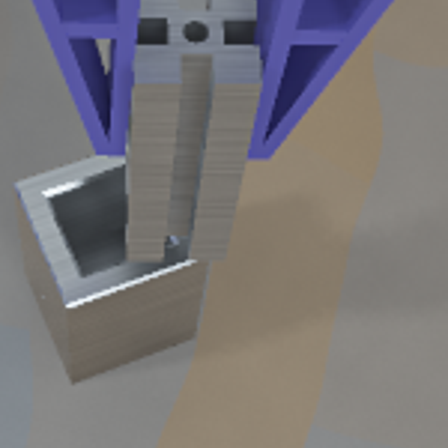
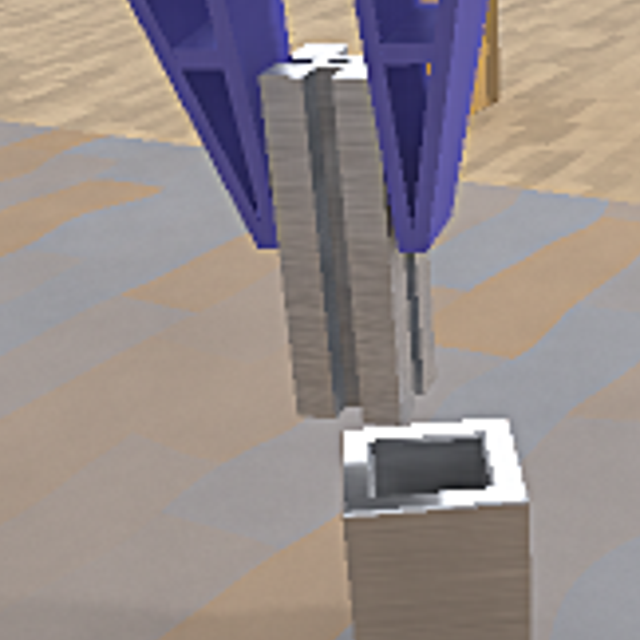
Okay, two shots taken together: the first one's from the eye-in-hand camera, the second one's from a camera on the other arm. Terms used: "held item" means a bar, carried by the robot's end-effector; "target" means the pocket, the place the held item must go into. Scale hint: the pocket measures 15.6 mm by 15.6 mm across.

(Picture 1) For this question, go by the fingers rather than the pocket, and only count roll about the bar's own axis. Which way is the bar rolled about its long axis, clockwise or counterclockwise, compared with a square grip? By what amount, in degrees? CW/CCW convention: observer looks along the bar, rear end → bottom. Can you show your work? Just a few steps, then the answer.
Across its bottom, its midline runs from [125, 217] to [223, 217]
Square in the fingers, that would run from [125, 217] to [223, 217]
So it's rolled about 0°
=> 0°
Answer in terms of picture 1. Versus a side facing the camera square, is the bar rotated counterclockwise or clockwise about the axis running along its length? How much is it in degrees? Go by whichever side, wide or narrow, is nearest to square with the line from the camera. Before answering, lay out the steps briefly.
Across its bottom, its midline runs from [125, 217] to [223, 217]
Square to the camera, that would run from [126, 211] to [222, 222]
So it's rolled about 7° counterclockwise
=> Counterclockwise, 7°
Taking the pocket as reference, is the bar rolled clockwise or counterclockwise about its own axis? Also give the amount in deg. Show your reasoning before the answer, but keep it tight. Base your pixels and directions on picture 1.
Across its bottom, its midline runs from [125, 217] to [223, 217]
Matched to the pocket, that would run from [129, 233] to [218, 201]
So it's rolled about 22° clockwise
=> Clockwise, 22°
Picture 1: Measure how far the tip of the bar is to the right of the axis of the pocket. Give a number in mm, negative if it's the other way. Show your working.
Bottom at [174, 217], pocket at [110, 217]
Gap along the axis ≈ 7.2 mm
Pushed straight in, it lands at [171, 239]
Its miss has a component of 63.1 px right
Scale that way ≈ 6.24 px/mm
Offset = 63.1 / 6.24 = 10.1 mm
=> 10.1
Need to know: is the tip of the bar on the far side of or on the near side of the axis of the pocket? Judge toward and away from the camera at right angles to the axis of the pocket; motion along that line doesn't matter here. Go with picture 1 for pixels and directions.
Near side
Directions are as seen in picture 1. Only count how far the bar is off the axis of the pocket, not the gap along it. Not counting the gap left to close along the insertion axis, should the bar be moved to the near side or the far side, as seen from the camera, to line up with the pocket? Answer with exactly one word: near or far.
far
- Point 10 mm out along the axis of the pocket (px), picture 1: [110, 185]
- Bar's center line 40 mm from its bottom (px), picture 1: [192, 58]
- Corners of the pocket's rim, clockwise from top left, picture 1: [47, 194], [136, 164], [173, 241], [82, 274]
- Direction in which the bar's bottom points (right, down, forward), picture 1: [-0.04, 0.44, 0.90]
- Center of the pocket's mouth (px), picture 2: [429, 463]
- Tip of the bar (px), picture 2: [368, 397]
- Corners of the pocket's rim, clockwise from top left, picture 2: [371, 441], [481, 433], [492, 486], [374, 495]
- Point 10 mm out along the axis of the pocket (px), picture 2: [425, 396]
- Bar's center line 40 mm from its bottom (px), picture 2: [343, 103]
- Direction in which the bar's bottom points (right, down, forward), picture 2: [0.06, 0.84, 0.53]
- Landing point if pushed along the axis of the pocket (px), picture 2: [372, 443]
